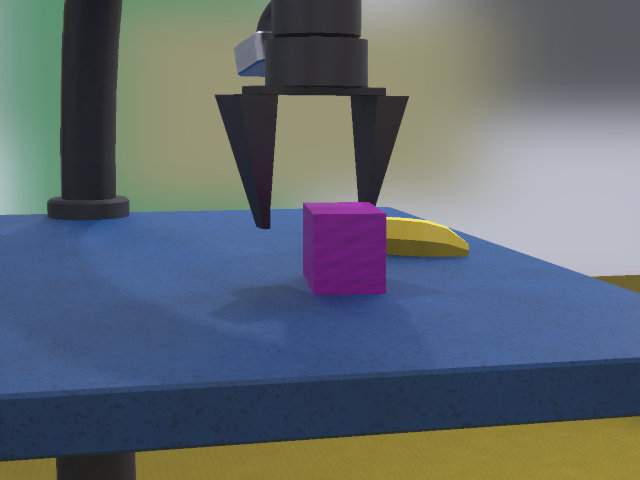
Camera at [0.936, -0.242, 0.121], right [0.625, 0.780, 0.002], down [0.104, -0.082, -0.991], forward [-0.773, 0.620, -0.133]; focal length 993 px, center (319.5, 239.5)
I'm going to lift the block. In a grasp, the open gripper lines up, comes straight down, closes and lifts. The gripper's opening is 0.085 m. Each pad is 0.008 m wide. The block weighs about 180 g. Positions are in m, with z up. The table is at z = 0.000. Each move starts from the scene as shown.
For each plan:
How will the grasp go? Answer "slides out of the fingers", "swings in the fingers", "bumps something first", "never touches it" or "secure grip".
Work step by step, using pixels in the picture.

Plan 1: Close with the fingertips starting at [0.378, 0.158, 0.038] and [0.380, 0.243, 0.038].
Open fingertips: [267, 228] and [361, 220]
Their height above the table: 0.038 m
Way in: clear.
The fingers overlap it by 0.015 m from their tips.
They meet a corner or a slope.
That's too steep for friction to hold.
Answer: slides out of the fingers

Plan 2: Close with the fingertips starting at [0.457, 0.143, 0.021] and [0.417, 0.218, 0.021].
Open fingertips: [321, 269] and [369, 251]
Their height above the table: 0.021 m
Way in: a finger hits the block at [365, 206].
Answer: bumps something first

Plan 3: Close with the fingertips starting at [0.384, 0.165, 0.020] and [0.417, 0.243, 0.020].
Open fingertips: [280, 254] and [395, 249]
Their height above the table: 0.020 m
Way in: clear.
The fingers overlap it by 0.033 m from their tips.
Width at the pads: 0.049 m
Once gripped, the pads press on it about 10° from head-on.
Weight: about 180 g
Center of mass: [342, 245], 0.018 m horizontally from the middle of where it's gripped
The pads can hold that.
Answer: secure grip

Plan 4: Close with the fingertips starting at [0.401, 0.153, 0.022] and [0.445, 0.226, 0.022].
Open fingertips: [281, 255] and [404, 253]
Their height above the table: 0.022 m
Way in: clear.
The fingers overlap it by 0.031 m from their tips.
Width at the pads: 0.047 m
Once gripped, the pads press on it head-on.
Weight: about 180 g
Center of mass: [342, 245], 0.008 m horizontally from the middle of where it's gripped
The pads can hold that.
Answer: secure grip

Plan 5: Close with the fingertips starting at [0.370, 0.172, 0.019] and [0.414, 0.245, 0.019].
Open fingertips: [276, 251] and [393, 249]
Their height above the table: 0.019 m
Way in: clear.
The fingers overlap it by 0.034 m from their tips.
Width at the pads: 0.047 m
Once gripped, the pads press on it head-on.
Weight: about 180 g
Center of mass: [342, 245], 0.028 m horizontally from the middle of where it's gripped
The pads can hold that.
Answer: secure grip

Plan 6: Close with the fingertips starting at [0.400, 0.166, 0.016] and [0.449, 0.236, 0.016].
Open fingertips: [296, 262] and [419, 261]
Their height above the table: 0.016 m
Way in: clear.
The fingers overlap it by 0.037 m from their tips.
Width at the pads: 0.047 m
Once gripped, the pads press on it head-on.
Weight: about 180 g
Center of mass: [342, 245], 0.004 m horizontally from the middle of where it's gripped
The pads can hold that.
Answer: secure grip
